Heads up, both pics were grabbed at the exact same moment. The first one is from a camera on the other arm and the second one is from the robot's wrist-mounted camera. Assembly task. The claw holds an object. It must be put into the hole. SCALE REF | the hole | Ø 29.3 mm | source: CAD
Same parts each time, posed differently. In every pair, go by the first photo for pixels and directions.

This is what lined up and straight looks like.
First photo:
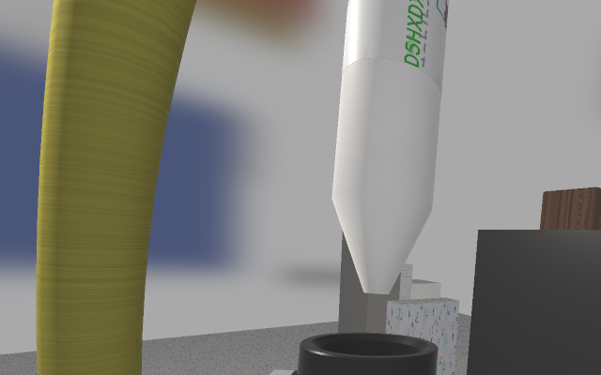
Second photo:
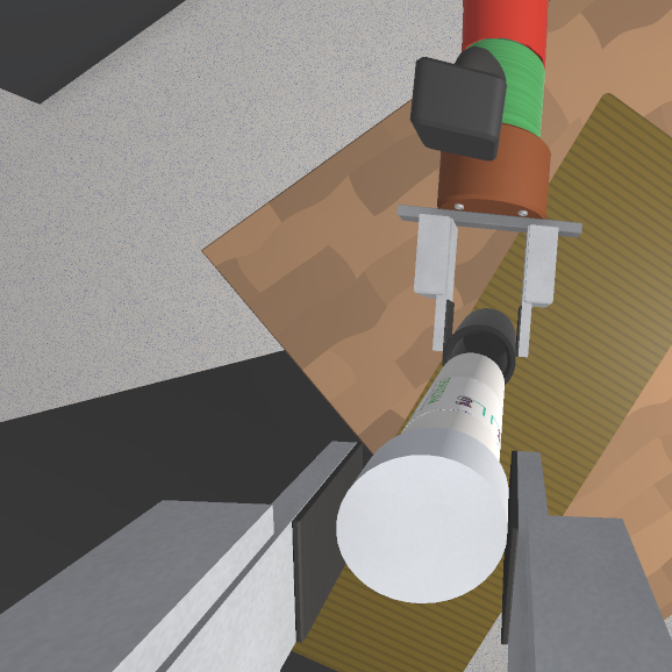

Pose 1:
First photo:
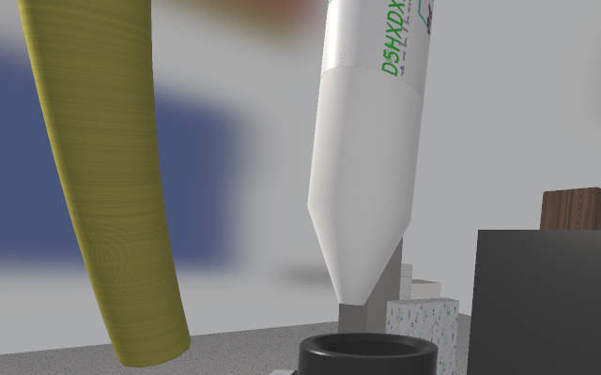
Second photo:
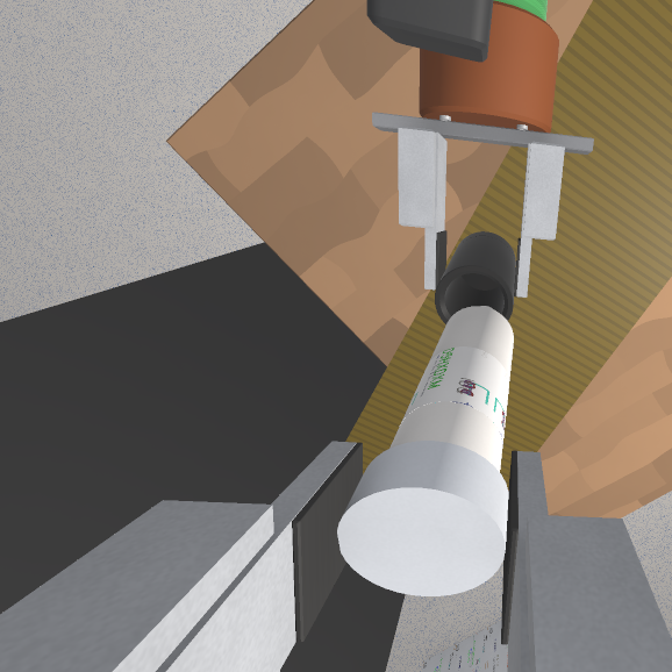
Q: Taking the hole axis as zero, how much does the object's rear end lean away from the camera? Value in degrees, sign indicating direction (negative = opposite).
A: -1
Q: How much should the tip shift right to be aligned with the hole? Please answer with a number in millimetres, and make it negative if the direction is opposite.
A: 7
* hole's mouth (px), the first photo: [372, 342]
